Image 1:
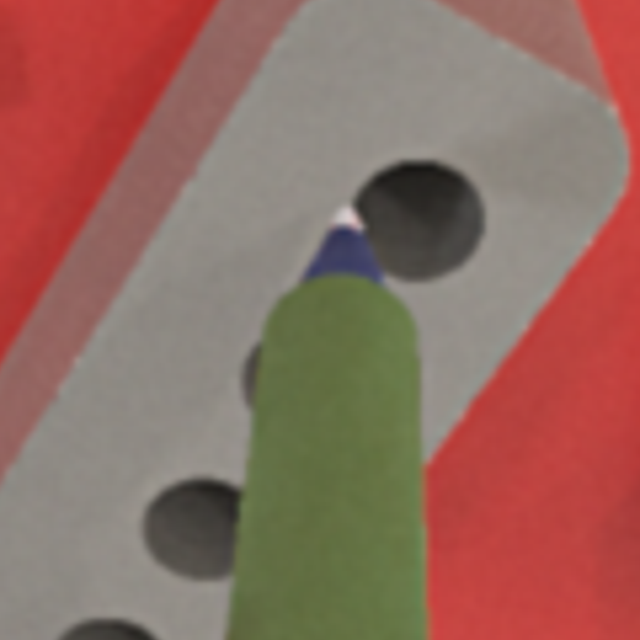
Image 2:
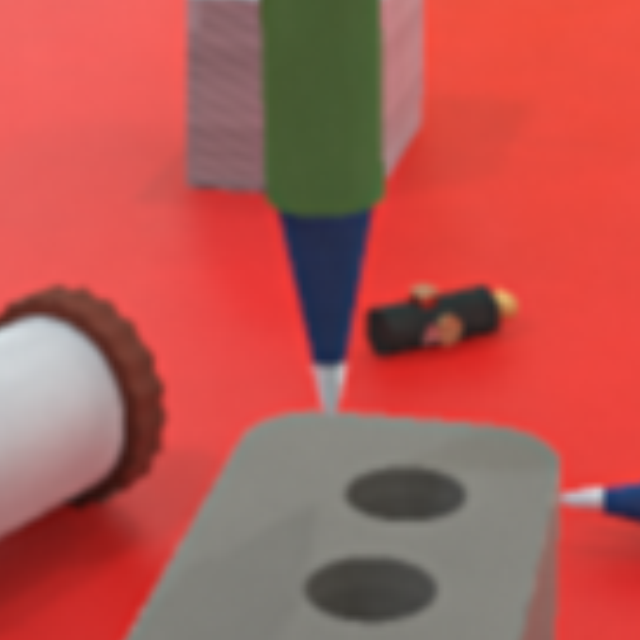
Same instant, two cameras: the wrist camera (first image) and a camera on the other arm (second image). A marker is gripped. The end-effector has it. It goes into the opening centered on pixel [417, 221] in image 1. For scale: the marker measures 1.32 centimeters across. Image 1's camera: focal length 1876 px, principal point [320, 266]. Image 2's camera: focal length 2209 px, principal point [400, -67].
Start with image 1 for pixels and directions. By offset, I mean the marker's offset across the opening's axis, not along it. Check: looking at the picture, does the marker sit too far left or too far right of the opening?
Too far left
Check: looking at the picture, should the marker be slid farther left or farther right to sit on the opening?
Farther right
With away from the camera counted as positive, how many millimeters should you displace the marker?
5.5 mm
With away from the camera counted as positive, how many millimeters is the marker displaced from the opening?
-5.5 mm
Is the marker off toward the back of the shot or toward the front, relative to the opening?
Toward the front
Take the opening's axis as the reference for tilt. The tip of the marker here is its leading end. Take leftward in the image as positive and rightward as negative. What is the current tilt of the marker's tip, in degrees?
-1.8°
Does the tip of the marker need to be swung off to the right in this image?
No.
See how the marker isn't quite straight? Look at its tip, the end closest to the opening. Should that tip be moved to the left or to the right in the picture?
Left
